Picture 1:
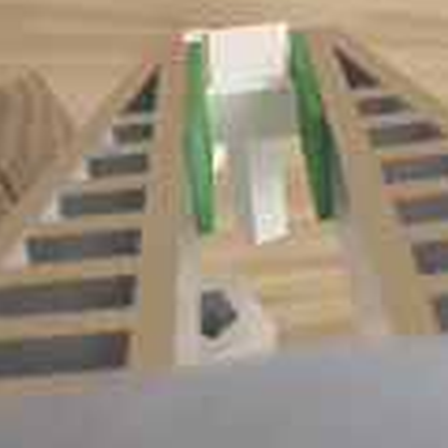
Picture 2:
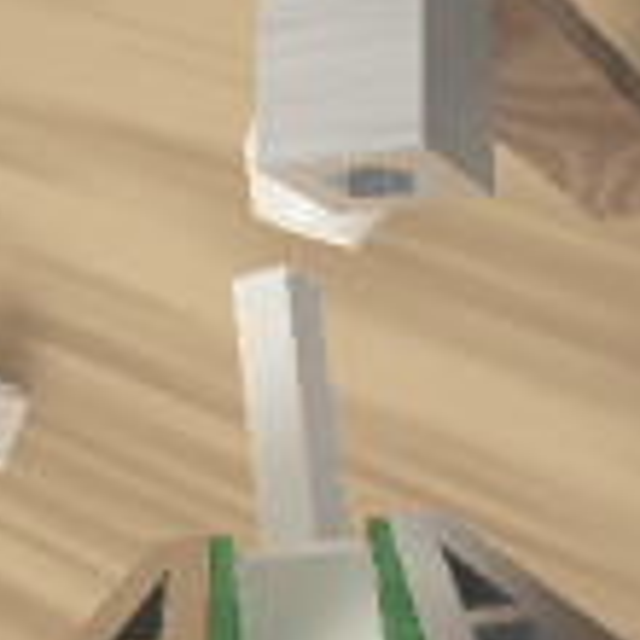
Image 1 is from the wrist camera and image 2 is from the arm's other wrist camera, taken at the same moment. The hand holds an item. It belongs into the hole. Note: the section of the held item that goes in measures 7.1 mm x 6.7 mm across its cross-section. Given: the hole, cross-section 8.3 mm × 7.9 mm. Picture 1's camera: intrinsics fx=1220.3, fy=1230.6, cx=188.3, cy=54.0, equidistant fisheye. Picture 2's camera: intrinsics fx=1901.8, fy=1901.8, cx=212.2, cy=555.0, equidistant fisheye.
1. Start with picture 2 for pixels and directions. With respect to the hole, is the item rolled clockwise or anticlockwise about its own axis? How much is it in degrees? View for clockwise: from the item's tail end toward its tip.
27° clockwise
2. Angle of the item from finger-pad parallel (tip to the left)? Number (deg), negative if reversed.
0
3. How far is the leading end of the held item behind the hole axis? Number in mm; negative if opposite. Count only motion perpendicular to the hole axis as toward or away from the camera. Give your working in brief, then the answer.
Picture 2: tip at (270, 278), hole at (376, 182)
Picture 1: tip at (263, 225), hole at (207, 313)
Let g be the gap along the axis, d the offset away from picture 2's camera, and s the offset to the right in picture 2
s ≈ -8.1 mm
In picture 2 it looks 7.8 mm out along the axis: 0.95 g + 0.31 d + 0.01 s = 7.8
In picture 1 it looks 12.3 mm out along the axis: 0.6 g + 0.79 d - 0.07 s = 12.3
Solving: g = 4.6 mm, d = 11.4 mm
=> 11.4
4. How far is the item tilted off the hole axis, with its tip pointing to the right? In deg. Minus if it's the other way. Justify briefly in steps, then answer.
Tip at (270, 278)
20 mm back along its center line: (298, 522)
If it were straight, that would be at (265, 526)
The difference has a component of 33.4 px to the right
At about 12.82 px/mm, that's 33.4 / 12.82 = 2.6 mm
Its tail end leans asin(2.6 / 20) = 7° that way, so its tip points to the left
=> -7
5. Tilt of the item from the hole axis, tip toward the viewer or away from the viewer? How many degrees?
4° away
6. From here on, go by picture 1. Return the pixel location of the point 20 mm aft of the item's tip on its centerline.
(253, 127)
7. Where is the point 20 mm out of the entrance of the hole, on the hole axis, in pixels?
(212, 212)
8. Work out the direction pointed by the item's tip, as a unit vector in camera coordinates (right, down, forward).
[0.11, 0.71, 0.70]
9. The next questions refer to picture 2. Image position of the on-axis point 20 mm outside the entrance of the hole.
(373, 444)
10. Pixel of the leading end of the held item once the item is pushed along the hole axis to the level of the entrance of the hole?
(271, 222)
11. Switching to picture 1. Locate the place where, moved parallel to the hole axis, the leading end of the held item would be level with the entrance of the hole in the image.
(261, 247)
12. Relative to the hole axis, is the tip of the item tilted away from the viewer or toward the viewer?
away
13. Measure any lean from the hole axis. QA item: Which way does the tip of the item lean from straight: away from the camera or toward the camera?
The tip leans 5° away from the camera.
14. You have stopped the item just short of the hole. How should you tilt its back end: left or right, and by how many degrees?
Right, 7°
